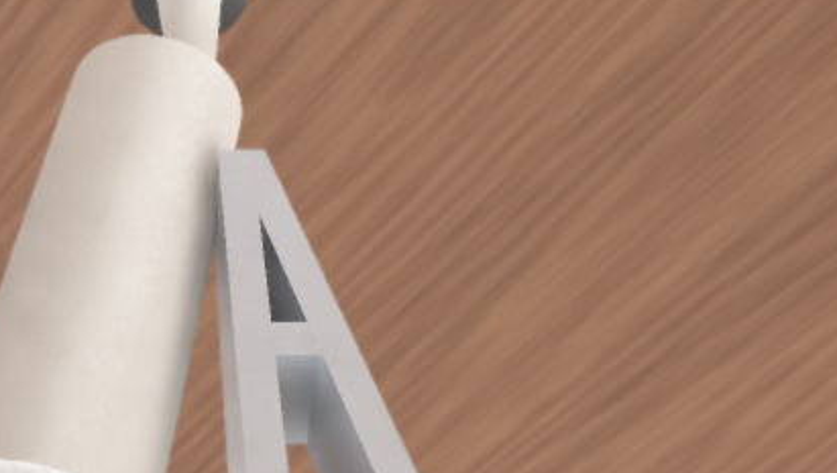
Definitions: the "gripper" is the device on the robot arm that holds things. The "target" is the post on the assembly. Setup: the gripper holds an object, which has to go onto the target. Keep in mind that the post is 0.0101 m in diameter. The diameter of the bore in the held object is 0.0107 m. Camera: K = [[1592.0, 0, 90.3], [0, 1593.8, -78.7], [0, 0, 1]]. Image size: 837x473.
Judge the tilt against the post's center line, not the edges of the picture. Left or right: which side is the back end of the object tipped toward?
Left
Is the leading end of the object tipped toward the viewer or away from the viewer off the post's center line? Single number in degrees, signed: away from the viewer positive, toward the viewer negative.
3
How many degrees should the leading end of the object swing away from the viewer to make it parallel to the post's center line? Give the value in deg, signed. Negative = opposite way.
-3
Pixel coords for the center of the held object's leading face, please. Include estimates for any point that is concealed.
(156, 99)
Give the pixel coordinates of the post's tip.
(193, 86)
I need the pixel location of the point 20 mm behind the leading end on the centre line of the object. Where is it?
(98, 306)
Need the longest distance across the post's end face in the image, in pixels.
41 px
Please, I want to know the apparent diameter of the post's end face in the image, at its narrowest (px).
30 px
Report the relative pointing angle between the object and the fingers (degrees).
14°
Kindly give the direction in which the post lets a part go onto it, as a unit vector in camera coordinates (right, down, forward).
[0.02, -0.60, 0.80]
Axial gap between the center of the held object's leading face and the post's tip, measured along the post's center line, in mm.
1.6 mm
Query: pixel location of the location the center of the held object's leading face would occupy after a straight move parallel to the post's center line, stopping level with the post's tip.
(156, 85)
